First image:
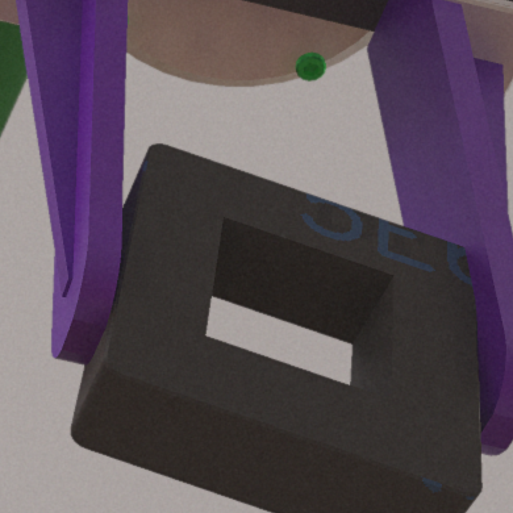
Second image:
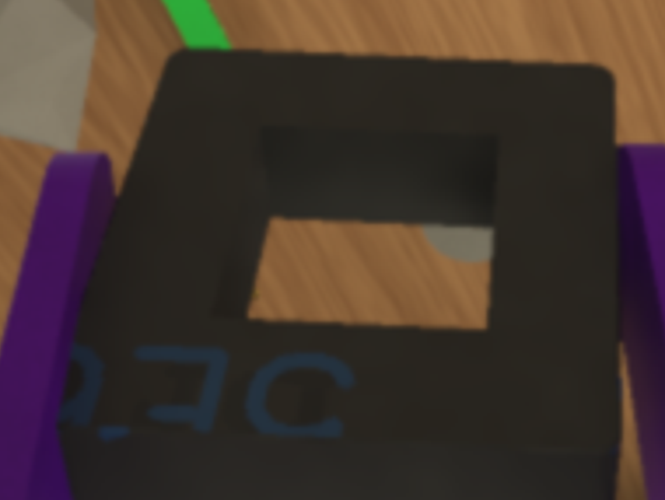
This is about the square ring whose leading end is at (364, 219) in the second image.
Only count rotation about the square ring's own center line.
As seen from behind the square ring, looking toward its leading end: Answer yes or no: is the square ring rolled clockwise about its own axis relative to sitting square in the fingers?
no
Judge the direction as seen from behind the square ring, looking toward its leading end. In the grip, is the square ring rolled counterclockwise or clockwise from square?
counterclockwise
